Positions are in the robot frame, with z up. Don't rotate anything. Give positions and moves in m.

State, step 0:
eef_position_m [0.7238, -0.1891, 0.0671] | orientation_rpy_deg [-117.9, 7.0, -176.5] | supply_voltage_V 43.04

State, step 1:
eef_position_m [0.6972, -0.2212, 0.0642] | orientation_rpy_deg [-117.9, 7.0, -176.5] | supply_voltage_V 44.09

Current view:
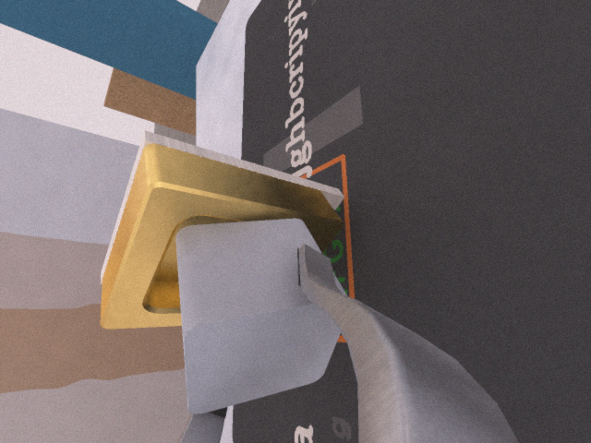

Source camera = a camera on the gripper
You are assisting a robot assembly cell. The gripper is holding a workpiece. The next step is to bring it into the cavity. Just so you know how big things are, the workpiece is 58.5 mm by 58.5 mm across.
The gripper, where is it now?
[0.6972, -0.2212, 0.0642]
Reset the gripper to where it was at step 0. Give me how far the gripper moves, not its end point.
[0.0266, 0.0321, 0.0029]
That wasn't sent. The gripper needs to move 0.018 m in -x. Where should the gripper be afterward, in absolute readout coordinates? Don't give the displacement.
[0.6792, -0.2212, 0.0642]
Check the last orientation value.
[-117.9, 7.0, -176.5]
